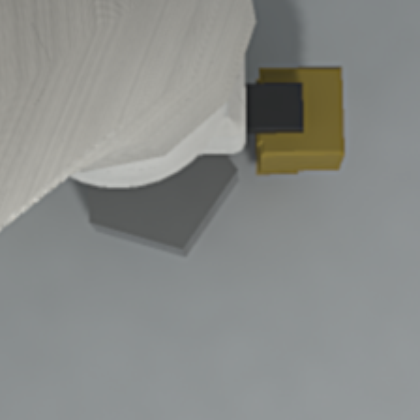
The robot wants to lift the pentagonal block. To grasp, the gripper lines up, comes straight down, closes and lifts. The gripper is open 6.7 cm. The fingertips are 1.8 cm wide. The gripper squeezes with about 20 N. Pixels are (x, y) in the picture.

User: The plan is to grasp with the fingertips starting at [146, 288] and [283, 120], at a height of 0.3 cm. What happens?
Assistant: It's held firmly, and lifts cleanly.
